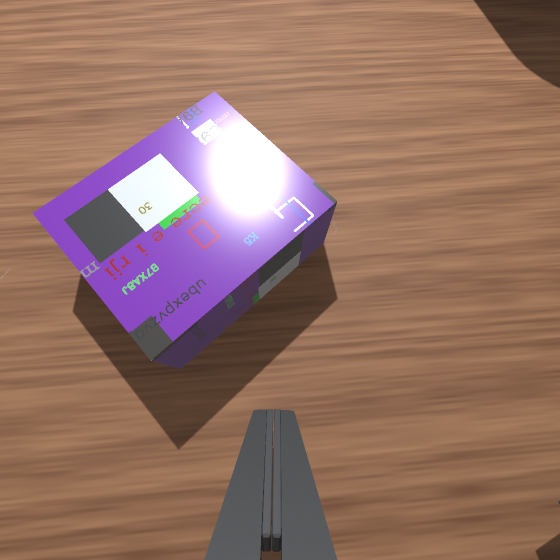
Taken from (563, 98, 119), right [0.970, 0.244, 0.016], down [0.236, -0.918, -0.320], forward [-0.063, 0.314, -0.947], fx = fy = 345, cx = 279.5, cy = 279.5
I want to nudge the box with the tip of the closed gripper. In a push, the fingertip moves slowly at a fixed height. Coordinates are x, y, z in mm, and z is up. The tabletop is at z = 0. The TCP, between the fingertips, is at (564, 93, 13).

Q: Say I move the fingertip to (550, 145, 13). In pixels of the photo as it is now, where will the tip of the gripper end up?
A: (271, 243)

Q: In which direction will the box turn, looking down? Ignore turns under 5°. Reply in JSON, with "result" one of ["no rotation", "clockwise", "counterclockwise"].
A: {"result": "counterclockwise"}

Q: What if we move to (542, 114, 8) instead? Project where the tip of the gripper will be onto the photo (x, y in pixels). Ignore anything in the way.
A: (222, 328)

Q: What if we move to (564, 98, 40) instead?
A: (279, 397)

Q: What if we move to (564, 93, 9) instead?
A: (273, 414)
